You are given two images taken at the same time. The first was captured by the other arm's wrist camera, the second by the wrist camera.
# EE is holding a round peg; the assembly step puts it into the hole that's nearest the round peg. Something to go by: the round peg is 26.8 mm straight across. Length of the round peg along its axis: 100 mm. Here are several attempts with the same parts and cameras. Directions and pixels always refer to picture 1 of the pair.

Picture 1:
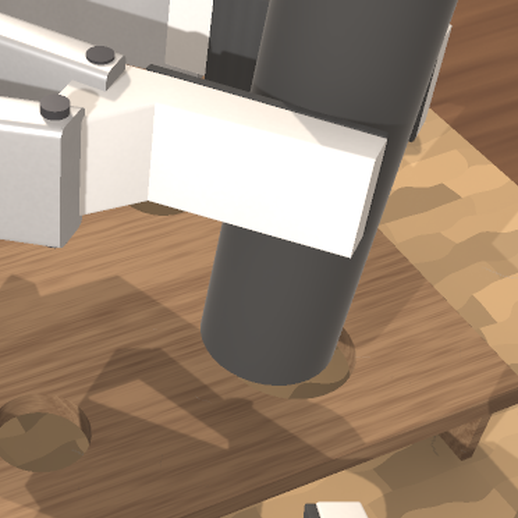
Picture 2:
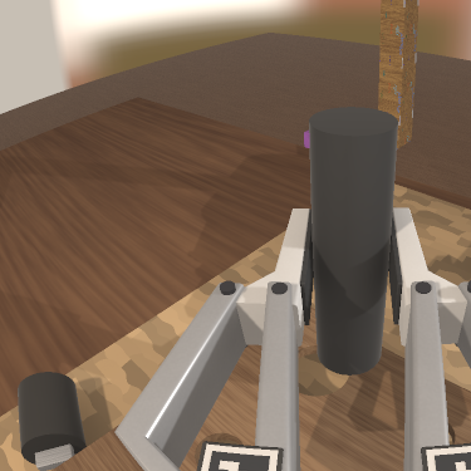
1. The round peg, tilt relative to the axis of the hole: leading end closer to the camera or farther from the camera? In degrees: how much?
farther, 1°
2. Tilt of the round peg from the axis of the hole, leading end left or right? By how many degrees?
left, 2°
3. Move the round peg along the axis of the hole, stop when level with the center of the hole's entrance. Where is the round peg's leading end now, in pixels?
x=254, y=388
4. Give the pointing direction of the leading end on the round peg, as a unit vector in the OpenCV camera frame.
[-0.06, 0.63, 0.78]

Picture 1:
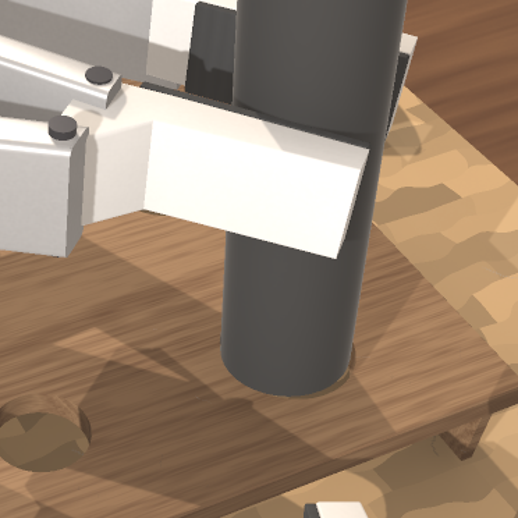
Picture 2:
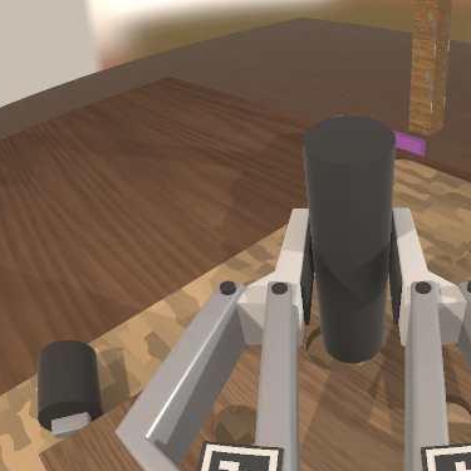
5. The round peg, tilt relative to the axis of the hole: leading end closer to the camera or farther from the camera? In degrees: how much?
closer, 1°
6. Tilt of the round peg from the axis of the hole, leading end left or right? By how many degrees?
right, 6°
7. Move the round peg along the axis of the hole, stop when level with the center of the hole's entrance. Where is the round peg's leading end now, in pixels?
x=280, y=366
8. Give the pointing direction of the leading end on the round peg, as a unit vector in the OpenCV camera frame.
[0.06, 0.68, 0.73]

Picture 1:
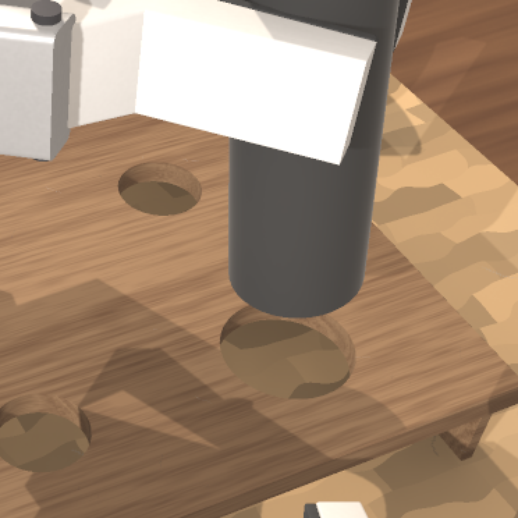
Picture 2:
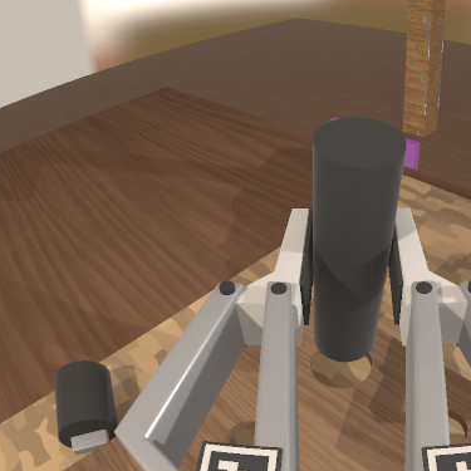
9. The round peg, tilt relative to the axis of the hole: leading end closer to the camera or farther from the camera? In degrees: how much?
farther, 2°
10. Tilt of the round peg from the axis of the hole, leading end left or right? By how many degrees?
right, 7°
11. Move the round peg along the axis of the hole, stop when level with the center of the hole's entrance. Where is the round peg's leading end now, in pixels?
x=276, y=350
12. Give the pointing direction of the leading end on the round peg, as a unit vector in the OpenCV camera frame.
[0.10, 0.64, 0.76]

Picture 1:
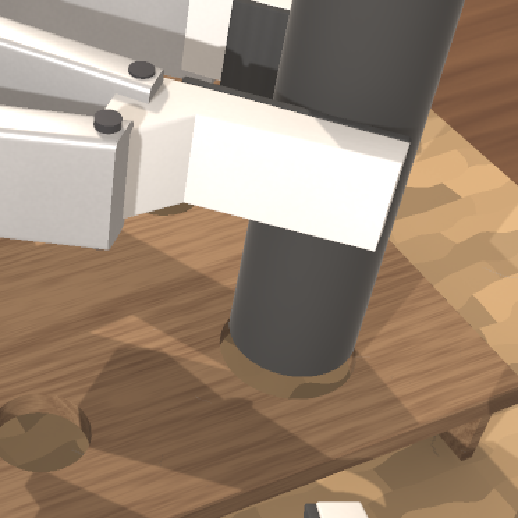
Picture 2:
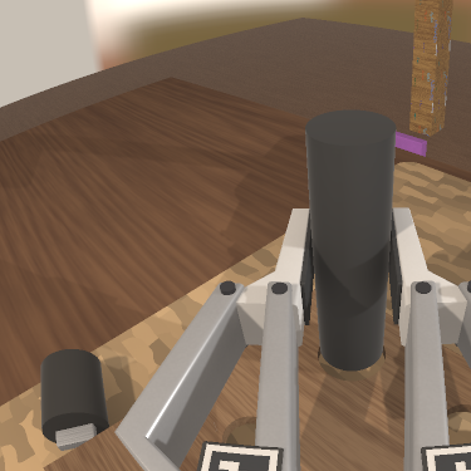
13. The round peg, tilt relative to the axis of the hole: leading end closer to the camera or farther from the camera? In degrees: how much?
0°
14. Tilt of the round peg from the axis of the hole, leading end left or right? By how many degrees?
0°
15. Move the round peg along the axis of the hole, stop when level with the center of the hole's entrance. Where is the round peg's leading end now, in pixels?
x=287, y=347
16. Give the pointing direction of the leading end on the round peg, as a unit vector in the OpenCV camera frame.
[-0.03, 0.65, 0.76]

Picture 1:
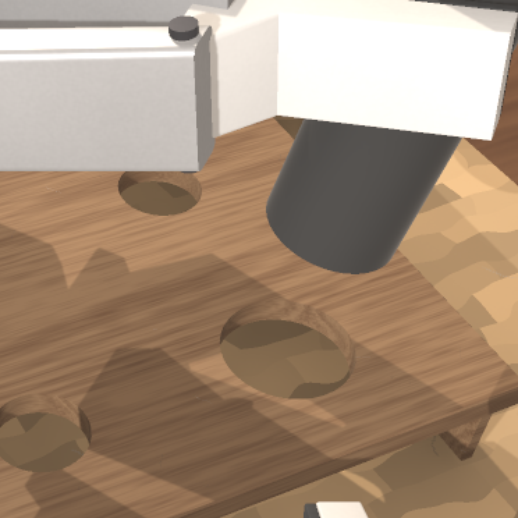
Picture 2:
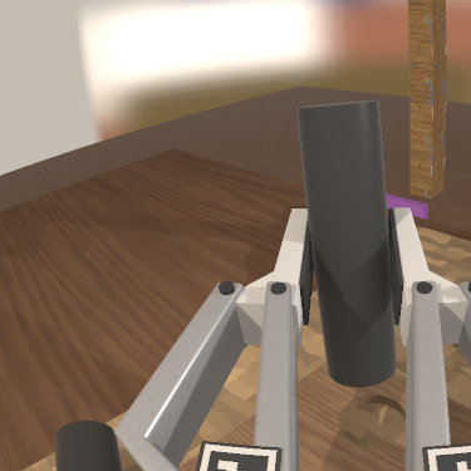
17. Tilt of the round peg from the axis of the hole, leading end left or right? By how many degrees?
left, 10°
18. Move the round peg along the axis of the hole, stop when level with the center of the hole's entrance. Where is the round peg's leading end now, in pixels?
x=300, y=339
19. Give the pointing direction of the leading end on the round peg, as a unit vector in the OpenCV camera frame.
[-0.21, 0.61, 0.77]

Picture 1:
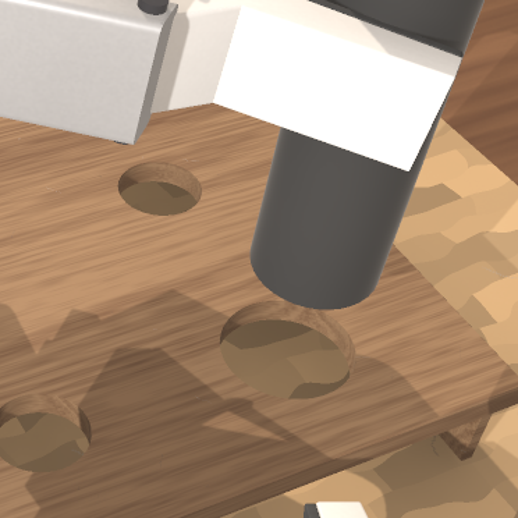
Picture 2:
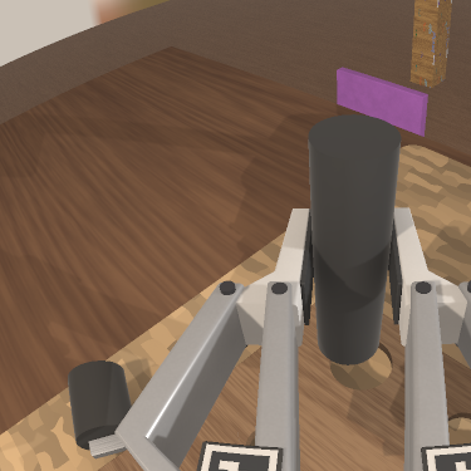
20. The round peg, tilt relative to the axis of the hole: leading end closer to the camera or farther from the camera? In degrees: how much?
farther, 2°
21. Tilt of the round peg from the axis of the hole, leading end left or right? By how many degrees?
left, 2°
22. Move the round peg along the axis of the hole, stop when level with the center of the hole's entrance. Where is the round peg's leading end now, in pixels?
x=296, y=331
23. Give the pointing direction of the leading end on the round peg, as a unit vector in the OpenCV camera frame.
[-0.06, 0.61, 0.79]
